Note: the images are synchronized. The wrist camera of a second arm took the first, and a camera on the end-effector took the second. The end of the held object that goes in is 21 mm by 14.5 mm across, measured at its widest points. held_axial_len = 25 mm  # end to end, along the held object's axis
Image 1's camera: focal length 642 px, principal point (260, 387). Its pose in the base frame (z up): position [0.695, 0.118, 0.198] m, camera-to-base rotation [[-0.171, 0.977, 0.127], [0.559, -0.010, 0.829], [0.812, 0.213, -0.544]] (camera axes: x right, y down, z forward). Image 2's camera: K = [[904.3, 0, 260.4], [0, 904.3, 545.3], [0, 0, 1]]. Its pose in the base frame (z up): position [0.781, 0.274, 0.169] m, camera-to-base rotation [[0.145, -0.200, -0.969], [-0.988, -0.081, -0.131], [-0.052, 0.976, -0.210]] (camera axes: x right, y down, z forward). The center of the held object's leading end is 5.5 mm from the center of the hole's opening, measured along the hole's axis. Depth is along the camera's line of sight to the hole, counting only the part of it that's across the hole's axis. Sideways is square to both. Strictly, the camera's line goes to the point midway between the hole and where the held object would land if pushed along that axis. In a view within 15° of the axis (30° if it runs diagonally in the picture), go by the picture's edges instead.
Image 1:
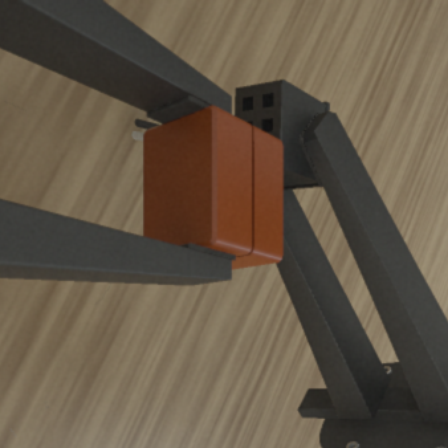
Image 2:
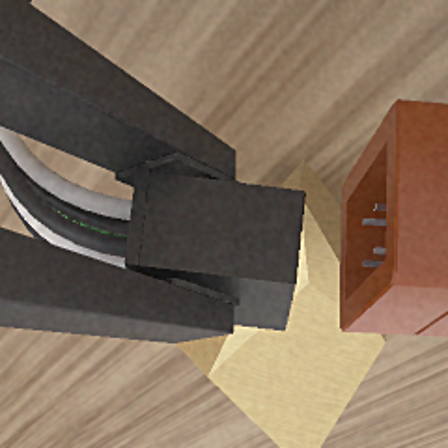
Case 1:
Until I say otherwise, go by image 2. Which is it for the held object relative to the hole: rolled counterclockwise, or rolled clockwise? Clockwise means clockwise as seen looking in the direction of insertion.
counterclockwise
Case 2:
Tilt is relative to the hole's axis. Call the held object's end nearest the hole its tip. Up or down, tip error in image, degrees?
Down 3°
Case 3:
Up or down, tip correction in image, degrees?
Up 3°
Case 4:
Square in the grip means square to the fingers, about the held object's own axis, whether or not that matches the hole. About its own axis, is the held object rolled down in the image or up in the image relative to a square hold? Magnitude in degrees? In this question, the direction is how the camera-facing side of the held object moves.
up, 6°
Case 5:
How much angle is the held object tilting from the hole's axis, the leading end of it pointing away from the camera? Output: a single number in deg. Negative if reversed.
-8
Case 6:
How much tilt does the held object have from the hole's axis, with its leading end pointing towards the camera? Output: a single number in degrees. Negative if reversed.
8
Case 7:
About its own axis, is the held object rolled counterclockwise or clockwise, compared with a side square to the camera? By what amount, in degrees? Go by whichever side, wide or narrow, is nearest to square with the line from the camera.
counterclockwise, 23°
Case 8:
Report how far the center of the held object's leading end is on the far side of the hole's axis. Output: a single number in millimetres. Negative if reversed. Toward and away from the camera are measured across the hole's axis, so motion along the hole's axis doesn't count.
21
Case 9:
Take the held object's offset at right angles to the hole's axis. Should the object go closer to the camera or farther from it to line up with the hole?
Closer
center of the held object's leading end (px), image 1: (257, 127)
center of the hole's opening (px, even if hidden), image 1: (246, 208)
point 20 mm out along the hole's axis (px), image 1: (293, 225)
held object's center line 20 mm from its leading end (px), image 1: (295, 144)
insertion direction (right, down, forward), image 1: [-0.61, -0.01, -0.79]
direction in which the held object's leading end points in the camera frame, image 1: [-0.53, 0.10, -0.84]
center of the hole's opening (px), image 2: (364, 228)
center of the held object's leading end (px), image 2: (295, 265)
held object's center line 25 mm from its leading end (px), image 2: (138, 246)
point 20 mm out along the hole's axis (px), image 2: (218, 218)
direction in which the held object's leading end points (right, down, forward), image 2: [0.99, 0.11, 0.04]
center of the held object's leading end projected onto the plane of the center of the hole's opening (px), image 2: (328, 267)
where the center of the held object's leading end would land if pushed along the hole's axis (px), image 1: (243, 119)
